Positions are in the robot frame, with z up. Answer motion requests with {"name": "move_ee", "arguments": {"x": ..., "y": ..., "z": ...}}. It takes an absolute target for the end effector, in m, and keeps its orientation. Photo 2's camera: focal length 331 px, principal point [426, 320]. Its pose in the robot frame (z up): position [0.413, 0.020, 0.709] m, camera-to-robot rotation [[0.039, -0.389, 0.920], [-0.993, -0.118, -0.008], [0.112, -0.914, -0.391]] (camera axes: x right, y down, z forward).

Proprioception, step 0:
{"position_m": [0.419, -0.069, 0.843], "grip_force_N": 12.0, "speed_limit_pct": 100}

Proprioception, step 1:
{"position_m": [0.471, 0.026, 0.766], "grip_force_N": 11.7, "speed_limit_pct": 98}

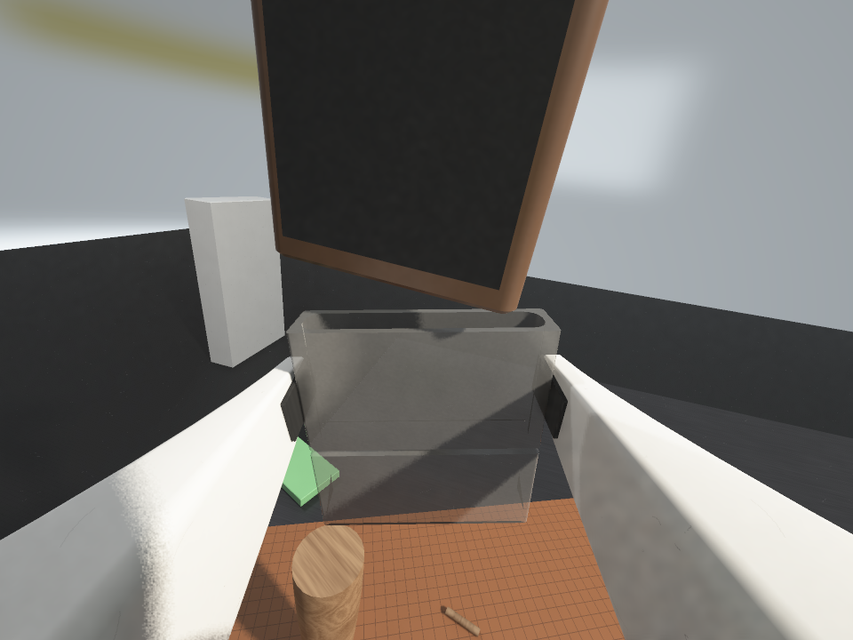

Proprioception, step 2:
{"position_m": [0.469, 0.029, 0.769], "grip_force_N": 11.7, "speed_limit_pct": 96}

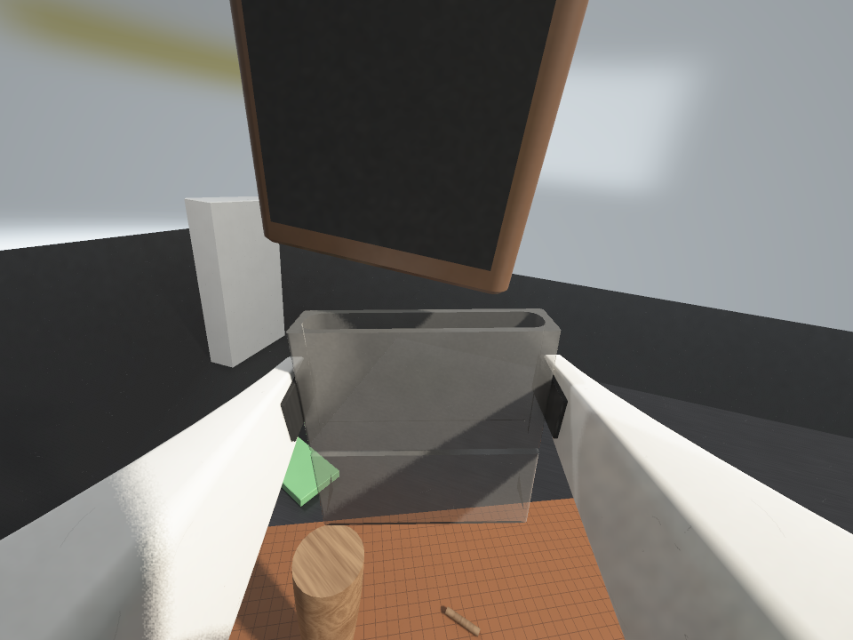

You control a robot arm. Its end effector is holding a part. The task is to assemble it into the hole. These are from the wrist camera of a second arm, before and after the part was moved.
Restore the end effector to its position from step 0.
{"name": "move_ee", "arguments": {"x": 0.419, "y": -0.069, "z": 0.843}}
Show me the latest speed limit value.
96%
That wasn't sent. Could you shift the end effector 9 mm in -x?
{"name": "move_ee", "arguments": {"x": 0.460, "y": 0.029, "z": 0.769}}
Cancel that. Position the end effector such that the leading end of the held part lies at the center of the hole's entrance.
{"name": "move_ee", "arguments": {"x": 0.470, "y": 0.018, "z": 0.757}}
